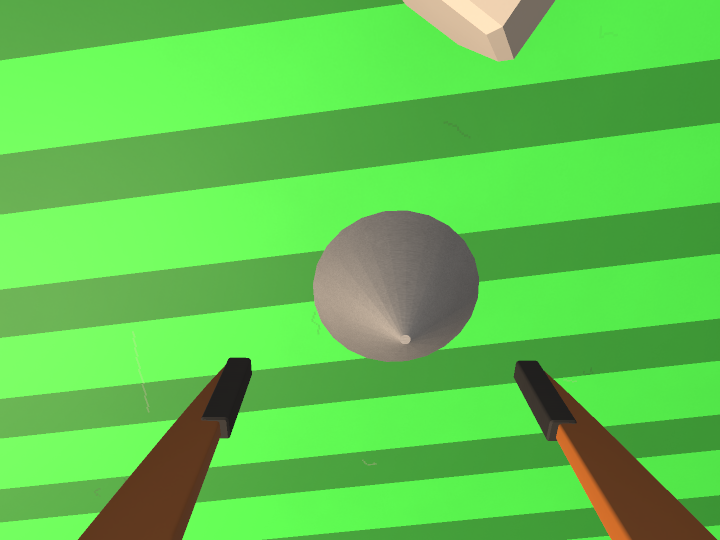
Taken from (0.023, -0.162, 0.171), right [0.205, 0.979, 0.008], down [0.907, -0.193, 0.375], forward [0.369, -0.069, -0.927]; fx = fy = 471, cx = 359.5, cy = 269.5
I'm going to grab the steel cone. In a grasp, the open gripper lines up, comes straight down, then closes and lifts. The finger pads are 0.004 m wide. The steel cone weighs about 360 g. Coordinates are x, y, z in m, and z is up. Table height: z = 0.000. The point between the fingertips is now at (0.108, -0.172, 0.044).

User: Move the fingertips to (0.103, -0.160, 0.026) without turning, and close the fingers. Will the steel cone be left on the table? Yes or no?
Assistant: Yes

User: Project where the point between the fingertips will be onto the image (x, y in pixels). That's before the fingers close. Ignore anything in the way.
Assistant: (411, 322)

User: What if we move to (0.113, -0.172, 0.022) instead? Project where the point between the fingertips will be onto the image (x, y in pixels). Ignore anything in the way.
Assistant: (383, 346)

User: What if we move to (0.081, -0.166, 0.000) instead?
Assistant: (378, 242)

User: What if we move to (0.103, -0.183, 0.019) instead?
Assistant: (347, 324)

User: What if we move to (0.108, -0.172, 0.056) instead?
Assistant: (385, 391)

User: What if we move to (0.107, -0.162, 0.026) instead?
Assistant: (406, 331)
